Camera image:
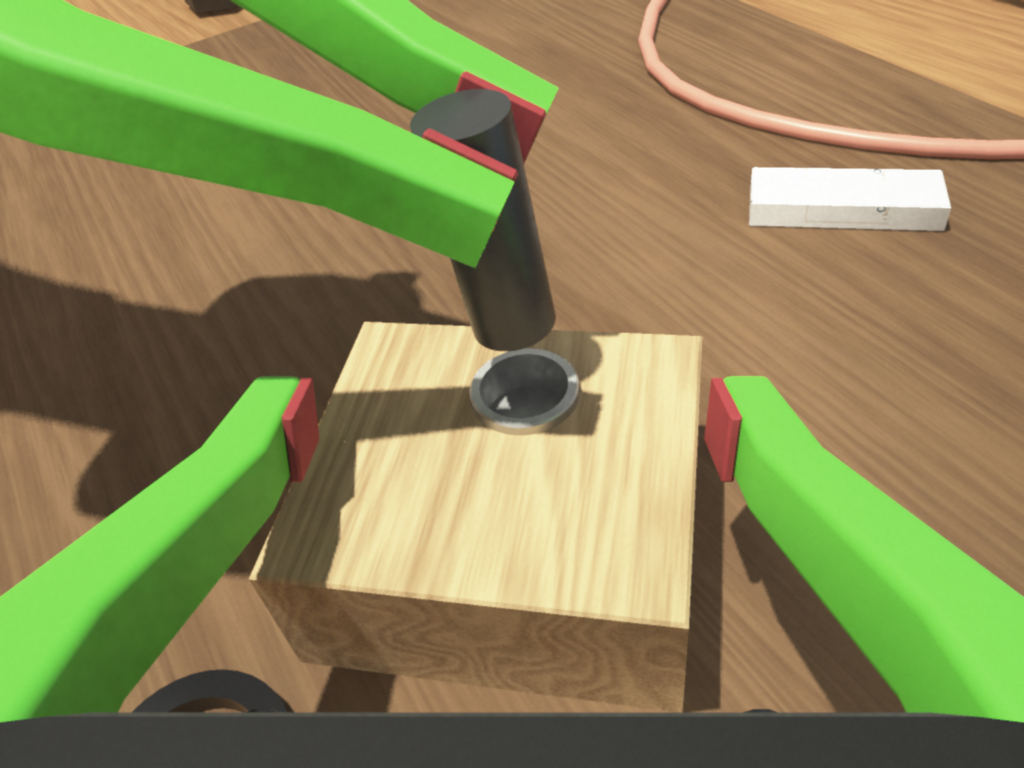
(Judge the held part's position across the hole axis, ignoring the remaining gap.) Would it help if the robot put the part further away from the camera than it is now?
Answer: No
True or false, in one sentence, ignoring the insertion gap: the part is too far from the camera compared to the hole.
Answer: True, it is too far from the camera.
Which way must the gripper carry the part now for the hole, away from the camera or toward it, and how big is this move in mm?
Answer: Toward the camera, 5.6 mm.
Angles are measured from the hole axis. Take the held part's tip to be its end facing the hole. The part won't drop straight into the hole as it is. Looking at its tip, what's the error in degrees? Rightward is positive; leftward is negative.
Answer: +5°
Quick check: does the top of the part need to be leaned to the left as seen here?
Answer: No.
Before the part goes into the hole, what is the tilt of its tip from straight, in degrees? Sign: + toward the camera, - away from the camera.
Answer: +2°
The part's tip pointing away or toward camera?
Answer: toward
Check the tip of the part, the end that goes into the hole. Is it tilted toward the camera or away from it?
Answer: Toward the camera
